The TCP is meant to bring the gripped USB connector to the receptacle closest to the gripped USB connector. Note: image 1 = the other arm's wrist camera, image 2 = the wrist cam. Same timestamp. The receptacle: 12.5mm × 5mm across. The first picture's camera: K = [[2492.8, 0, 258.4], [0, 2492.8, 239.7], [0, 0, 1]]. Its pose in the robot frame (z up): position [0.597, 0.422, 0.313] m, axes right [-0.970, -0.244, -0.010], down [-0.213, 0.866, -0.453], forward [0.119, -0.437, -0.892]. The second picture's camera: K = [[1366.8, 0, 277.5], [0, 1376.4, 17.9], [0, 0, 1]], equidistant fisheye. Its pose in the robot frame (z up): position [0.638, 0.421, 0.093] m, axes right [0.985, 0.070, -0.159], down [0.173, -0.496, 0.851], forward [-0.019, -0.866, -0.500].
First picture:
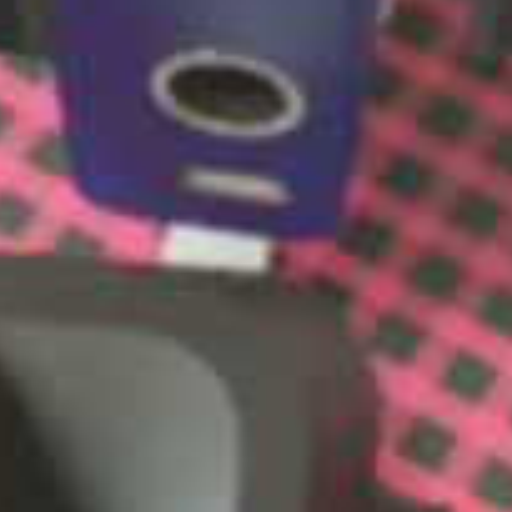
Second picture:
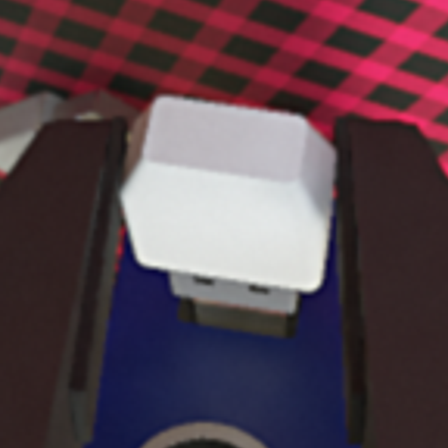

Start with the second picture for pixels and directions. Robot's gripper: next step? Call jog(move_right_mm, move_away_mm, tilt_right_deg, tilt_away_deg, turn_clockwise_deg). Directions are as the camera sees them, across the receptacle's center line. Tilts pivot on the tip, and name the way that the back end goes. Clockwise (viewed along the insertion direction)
jog(0.0, 0.0, 0, 0, 0)
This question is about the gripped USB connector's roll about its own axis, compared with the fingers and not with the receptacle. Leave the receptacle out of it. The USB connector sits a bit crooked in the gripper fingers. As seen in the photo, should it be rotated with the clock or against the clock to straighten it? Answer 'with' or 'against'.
against
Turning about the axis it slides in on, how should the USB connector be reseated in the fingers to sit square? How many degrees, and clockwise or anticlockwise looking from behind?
9 degrees anticlockwise
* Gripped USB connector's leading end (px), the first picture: (220, 240)
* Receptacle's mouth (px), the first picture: (231, 184)
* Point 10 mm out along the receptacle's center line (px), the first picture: (216, 257)
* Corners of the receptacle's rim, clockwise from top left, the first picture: (179, 166), (282, 182), (282, 201), (181, 186)
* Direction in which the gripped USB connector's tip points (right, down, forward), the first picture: [0.17, -0.88, 0.45]
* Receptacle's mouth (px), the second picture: (239, 307)
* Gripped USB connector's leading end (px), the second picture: (237, 283)
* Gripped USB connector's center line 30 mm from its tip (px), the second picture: (226, 155)
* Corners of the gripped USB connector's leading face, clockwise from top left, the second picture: (181, 252), (301, 270), (293, 313), (173, 294)
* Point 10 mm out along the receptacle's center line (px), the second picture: (236, 274)
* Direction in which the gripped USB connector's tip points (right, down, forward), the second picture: [0.00, 0.50, 0.86]
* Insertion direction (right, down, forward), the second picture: [0.00, 0.51, 0.86]
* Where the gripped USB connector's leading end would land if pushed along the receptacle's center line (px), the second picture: (239, 307)
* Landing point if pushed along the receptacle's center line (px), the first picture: (231, 184)
